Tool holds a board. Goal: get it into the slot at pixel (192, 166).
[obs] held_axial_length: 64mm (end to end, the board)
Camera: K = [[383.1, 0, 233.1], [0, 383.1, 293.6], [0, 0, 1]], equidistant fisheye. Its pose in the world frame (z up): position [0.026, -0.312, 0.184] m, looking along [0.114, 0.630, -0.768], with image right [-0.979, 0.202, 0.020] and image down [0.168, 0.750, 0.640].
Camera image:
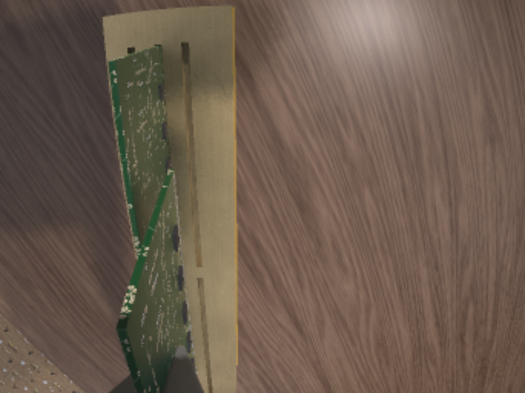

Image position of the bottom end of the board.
(185, 294)
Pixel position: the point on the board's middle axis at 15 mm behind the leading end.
(181, 324)
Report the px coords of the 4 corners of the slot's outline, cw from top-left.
(181, 46), (189, 46), (202, 264), (196, 264)
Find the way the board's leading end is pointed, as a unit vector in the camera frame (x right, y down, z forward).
[-0.01, -0.64, 0.77]
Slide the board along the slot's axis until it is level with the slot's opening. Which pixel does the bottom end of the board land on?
(191, 241)
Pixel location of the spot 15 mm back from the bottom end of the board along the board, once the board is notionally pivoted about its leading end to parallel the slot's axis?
(181, 324)
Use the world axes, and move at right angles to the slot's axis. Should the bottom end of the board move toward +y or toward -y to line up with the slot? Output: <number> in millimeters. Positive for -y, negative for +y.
32.9
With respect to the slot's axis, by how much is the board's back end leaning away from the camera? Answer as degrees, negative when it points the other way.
0
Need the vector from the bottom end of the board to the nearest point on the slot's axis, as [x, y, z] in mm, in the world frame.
[-8.9, -32.9, 0.0]
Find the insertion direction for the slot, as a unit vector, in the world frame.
[0.00, 0.00, -1.00]
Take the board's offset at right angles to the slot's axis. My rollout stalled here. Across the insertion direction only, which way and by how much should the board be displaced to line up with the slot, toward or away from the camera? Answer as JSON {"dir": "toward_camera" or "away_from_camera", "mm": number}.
{"dir": "toward_camera", "mm": 33.8}
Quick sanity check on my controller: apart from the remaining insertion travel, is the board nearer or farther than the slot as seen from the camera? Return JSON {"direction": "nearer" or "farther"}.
{"direction": "farther"}
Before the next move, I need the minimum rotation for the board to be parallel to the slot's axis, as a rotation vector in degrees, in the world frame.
[0, 0, 0]
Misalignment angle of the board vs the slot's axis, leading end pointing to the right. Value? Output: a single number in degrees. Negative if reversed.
0
